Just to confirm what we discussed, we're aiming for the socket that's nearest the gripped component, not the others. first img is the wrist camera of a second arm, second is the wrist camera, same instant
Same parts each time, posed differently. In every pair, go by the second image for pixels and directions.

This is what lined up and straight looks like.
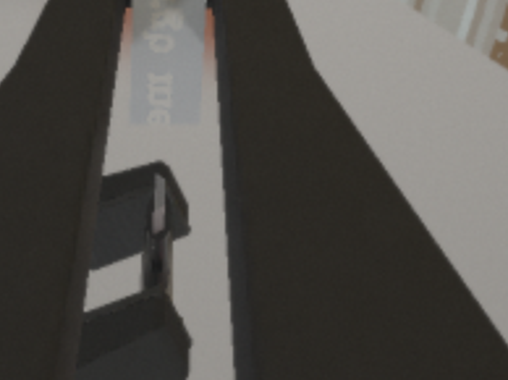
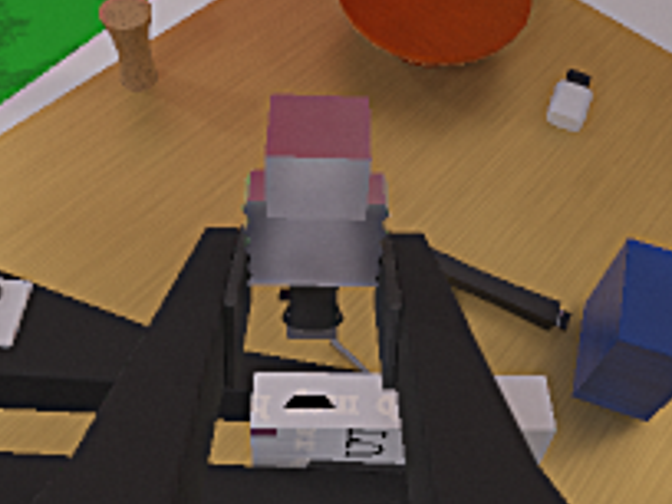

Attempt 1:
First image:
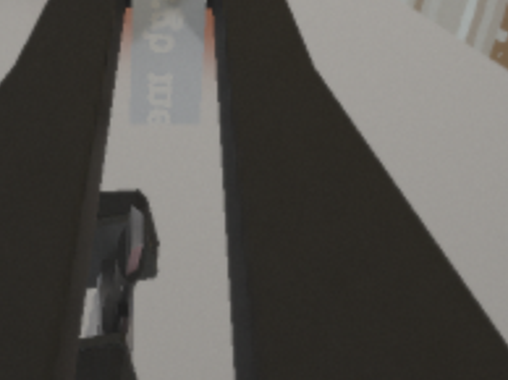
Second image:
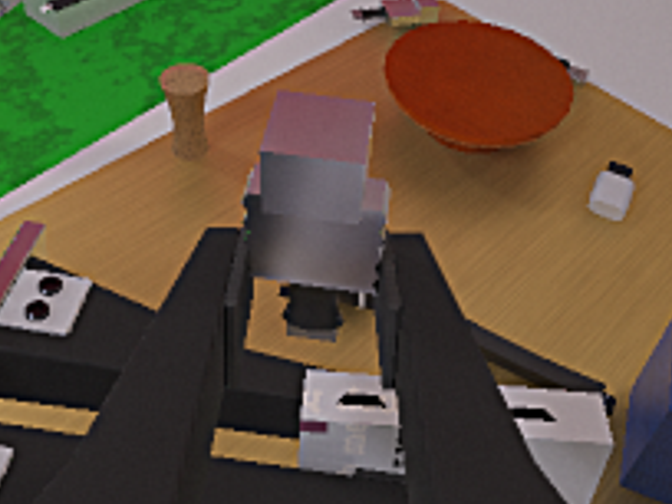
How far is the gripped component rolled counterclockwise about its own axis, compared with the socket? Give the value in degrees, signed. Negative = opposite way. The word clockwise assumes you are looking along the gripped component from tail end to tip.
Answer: -4

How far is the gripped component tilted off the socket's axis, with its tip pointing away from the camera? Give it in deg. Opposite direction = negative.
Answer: 10

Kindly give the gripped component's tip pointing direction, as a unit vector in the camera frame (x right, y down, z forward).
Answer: [-0.07, 0.73, 0.68]

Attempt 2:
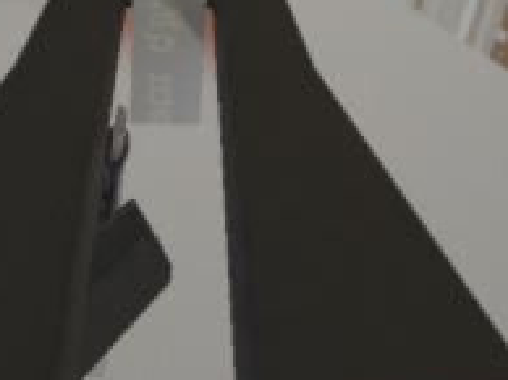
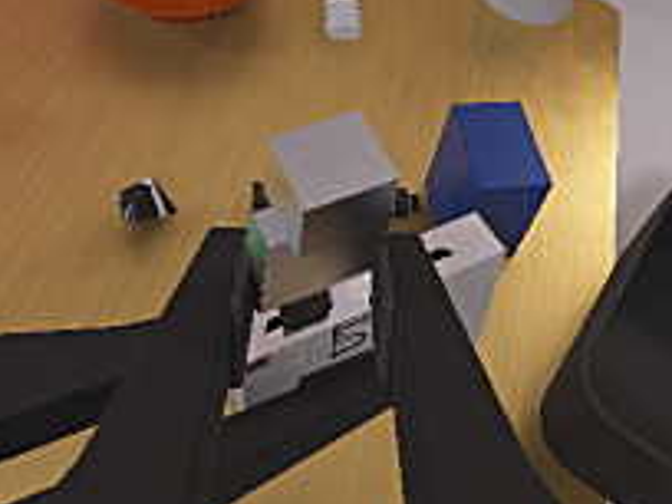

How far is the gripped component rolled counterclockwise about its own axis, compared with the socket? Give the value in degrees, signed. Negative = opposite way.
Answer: -1

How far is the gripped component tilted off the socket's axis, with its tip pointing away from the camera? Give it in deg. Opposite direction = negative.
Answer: 8

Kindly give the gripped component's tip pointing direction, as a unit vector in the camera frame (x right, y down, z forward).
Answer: [-0.14, 0.63, 0.76]

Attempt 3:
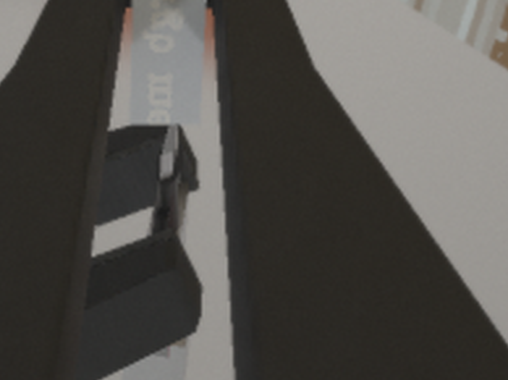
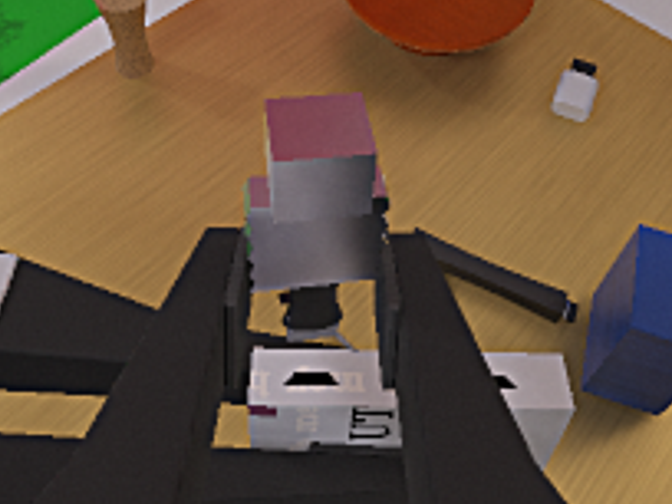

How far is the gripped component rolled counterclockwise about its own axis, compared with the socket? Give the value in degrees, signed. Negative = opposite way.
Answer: 9

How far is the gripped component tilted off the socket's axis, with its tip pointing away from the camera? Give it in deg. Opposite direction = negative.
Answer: 1

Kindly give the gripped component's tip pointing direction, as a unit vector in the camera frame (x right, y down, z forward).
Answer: [-0.07, 0.73, 0.68]

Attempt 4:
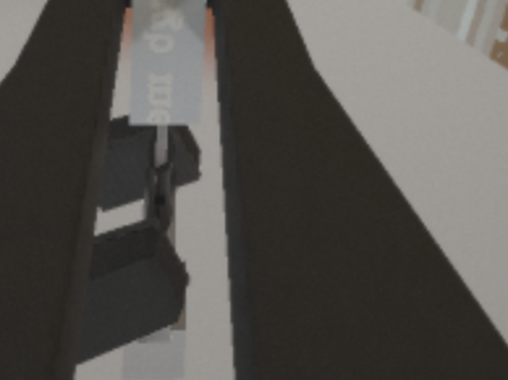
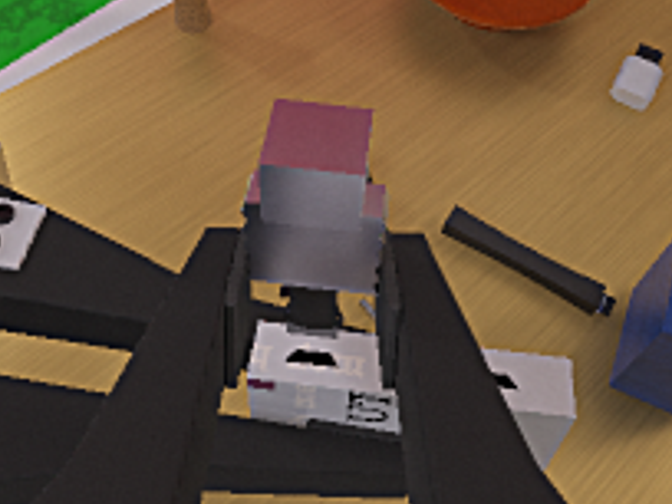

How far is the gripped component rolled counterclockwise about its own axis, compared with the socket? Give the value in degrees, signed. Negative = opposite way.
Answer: 0

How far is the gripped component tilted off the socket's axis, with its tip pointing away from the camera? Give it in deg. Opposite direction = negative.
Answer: 0

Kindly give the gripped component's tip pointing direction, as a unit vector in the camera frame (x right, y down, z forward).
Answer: [-0.06, 0.70, 0.71]
